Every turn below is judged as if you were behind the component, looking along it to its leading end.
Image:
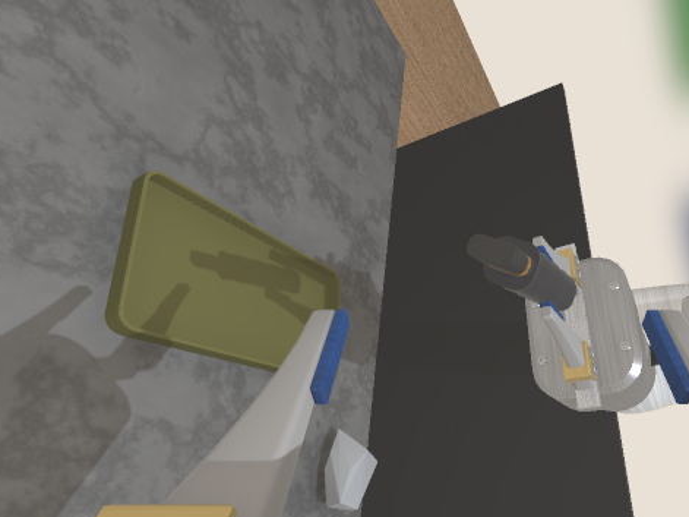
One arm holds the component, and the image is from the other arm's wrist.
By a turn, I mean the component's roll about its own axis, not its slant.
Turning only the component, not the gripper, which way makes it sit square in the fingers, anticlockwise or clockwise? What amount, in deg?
32° clockwise
